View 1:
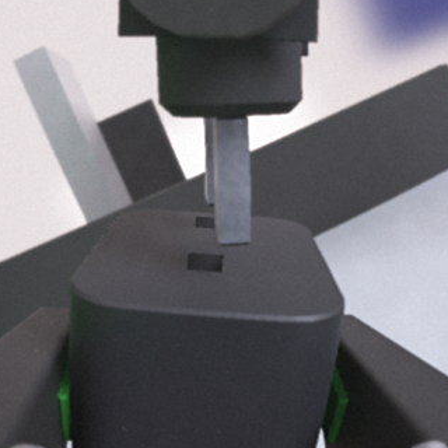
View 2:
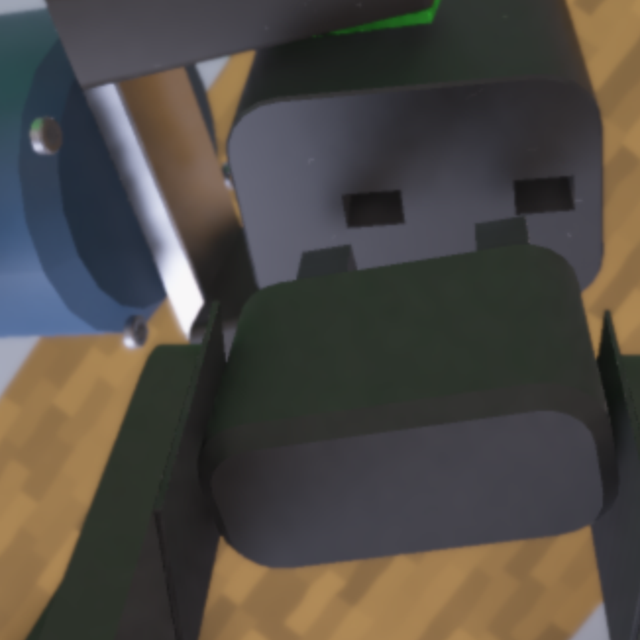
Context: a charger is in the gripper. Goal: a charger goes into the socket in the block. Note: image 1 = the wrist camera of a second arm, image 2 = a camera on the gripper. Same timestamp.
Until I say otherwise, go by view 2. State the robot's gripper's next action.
Tilt the charger's tail end 5 degrees away from the camera, pivoting on its leading end. Turn it 6 degrees clockwise, as seen from its tail end. Move the charger 6 mm right and 3 mm towards the camera. Then slide it straight in.
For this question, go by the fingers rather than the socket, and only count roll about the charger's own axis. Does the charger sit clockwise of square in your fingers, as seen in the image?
No
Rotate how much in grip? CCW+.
-13°
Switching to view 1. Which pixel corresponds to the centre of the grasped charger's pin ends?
(224, 218)
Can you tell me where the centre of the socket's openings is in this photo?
(207, 240)
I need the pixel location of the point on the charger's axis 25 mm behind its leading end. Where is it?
(219, 50)
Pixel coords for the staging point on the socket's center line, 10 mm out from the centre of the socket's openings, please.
(211, 180)
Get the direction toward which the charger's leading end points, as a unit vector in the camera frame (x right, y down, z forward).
[0.04, 0.98, 0.17]
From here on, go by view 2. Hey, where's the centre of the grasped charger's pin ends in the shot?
(415, 245)
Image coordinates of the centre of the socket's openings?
(458, 202)
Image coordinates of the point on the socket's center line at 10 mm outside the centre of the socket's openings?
(460, 249)
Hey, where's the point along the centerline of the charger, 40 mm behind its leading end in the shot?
(406, 475)
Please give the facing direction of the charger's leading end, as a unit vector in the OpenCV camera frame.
[0.04, -0.46, 0.89]
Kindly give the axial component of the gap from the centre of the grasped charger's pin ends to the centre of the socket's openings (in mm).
5 mm
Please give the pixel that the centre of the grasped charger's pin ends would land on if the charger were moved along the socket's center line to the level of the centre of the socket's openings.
(415, 220)
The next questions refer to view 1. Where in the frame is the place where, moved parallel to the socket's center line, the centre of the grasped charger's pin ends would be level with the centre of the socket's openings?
(221, 252)
